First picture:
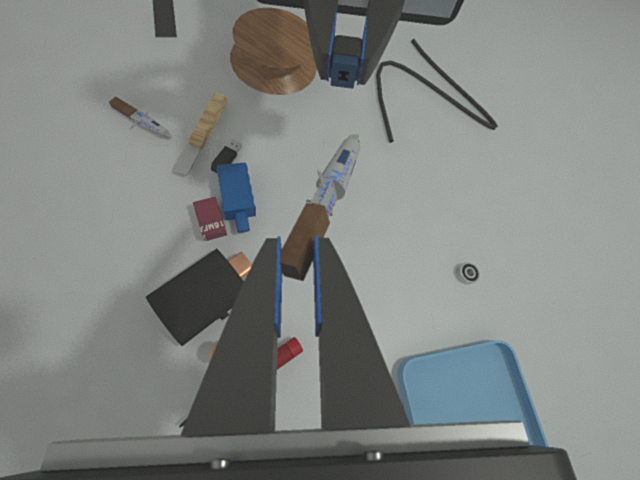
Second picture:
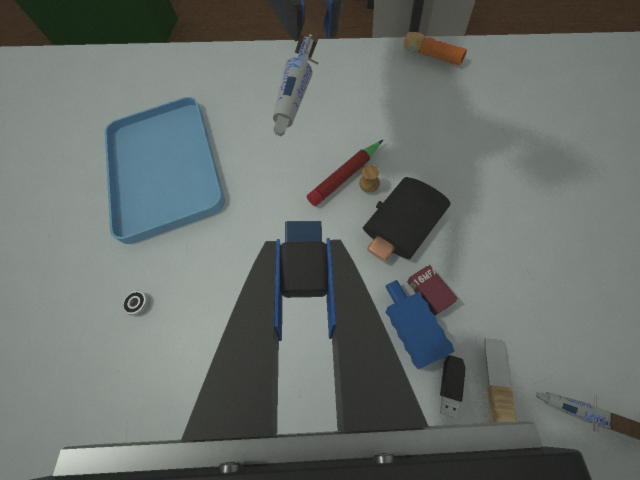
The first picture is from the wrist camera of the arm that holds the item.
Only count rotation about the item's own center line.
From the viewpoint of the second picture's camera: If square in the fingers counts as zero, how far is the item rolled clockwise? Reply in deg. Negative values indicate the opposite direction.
17
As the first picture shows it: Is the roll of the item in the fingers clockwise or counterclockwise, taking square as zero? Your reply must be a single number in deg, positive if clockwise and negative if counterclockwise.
-17
